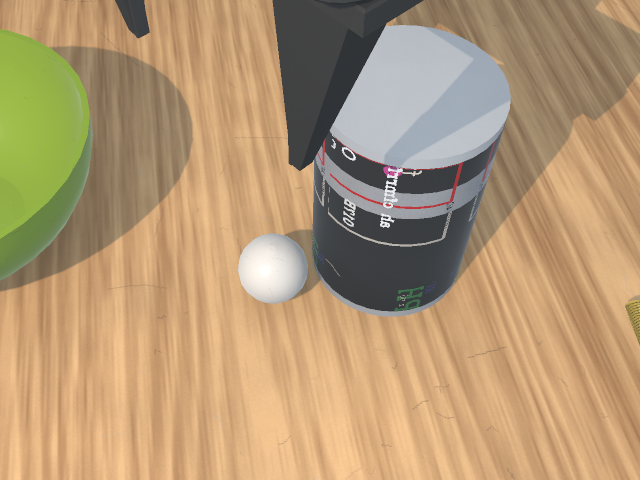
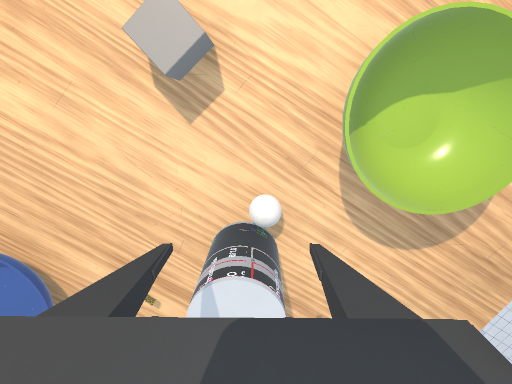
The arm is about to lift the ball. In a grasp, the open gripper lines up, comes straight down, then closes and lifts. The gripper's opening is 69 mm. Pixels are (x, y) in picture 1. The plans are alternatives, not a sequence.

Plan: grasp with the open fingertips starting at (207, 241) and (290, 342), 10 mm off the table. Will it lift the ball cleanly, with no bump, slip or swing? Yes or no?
No

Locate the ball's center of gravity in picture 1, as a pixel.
(273, 268)

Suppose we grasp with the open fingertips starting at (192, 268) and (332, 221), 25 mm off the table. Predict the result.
A finger hits the can on the way in.
